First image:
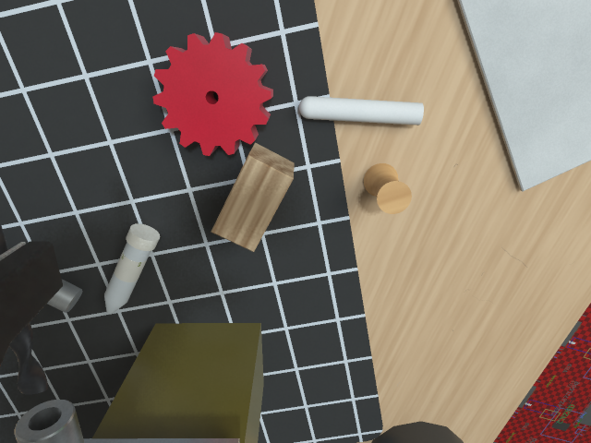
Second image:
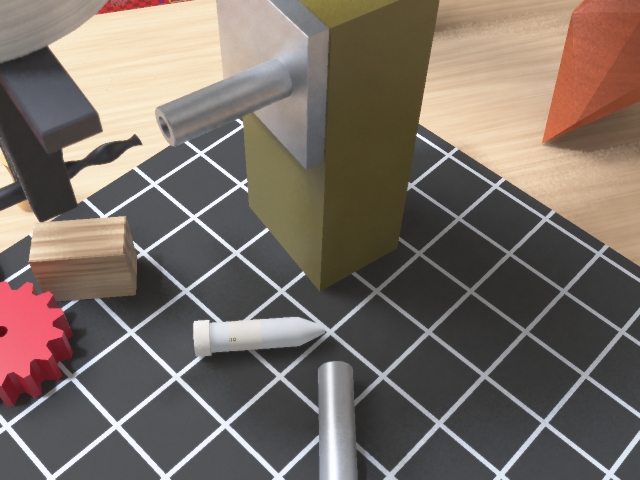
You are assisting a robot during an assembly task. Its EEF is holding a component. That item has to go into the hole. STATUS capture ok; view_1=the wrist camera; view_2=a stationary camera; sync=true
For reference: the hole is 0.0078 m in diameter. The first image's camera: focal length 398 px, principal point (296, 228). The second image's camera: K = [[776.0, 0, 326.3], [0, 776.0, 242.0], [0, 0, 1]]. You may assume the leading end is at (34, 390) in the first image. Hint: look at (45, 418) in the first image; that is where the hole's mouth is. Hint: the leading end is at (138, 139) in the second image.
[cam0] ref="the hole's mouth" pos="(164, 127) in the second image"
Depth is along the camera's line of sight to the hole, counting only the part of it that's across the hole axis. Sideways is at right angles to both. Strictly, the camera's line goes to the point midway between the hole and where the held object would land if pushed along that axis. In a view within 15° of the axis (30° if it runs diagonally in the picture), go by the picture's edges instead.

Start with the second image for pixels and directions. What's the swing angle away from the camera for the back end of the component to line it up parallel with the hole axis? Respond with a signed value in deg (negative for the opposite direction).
0
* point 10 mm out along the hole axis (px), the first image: (35, 389)
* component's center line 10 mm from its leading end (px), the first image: (24, 359)
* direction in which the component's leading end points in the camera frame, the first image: [0.01, 0.93, 0.36]
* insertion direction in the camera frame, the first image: [0.00, 0.93, 0.37]
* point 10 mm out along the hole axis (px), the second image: (137, 139)
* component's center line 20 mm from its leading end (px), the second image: (81, 164)
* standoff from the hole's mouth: 9.8 mm
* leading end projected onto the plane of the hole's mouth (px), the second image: (165, 128)
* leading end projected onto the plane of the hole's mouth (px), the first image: (43, 418)
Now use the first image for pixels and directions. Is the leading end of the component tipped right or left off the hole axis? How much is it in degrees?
0°
